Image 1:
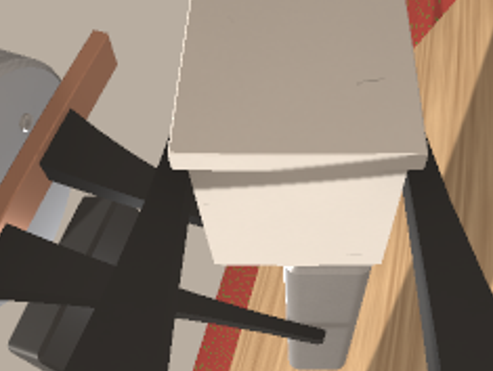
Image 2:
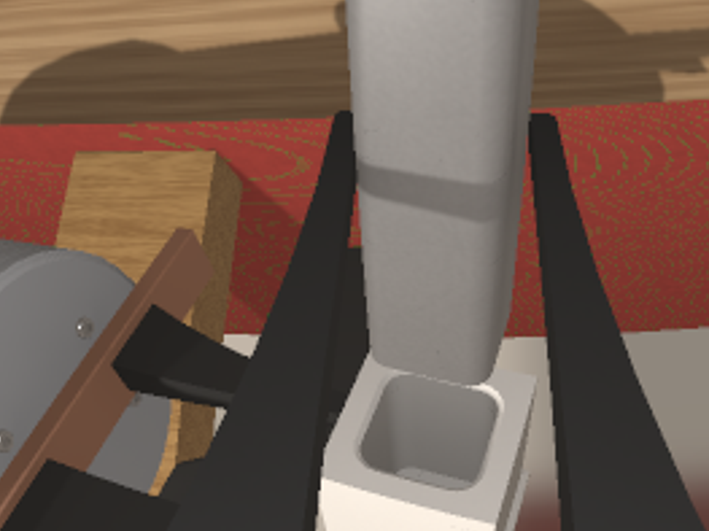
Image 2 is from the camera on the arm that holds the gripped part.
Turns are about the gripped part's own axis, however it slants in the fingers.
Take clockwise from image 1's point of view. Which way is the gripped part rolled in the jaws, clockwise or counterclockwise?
counterclockwise
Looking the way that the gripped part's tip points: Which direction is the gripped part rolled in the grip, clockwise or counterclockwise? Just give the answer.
clockwise
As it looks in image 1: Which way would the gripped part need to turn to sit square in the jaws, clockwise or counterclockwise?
clockwise
